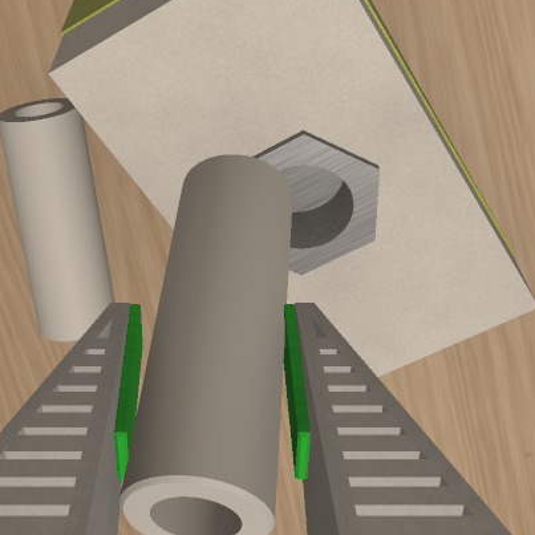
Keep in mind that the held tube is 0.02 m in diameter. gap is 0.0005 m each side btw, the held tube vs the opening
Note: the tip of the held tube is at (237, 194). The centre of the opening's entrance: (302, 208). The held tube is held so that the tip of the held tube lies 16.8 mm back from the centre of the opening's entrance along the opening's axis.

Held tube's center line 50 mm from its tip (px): (202, 465)
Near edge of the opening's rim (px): (298, 165)
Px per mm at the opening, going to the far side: 4.0
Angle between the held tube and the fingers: 13°
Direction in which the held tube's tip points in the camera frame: [0.12, -0.62, 0.78]
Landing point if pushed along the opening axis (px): (234, 146)
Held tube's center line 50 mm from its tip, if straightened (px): (247, 422)
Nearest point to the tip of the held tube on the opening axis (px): (311, 260)
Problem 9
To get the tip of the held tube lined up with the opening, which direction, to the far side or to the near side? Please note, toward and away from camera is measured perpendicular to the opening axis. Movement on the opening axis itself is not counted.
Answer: Far side
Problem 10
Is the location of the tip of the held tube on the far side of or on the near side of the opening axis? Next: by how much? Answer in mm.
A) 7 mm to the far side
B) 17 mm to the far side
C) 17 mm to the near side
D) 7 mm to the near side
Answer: C
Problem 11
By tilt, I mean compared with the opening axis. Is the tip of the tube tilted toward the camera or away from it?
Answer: toward
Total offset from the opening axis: 21 mm
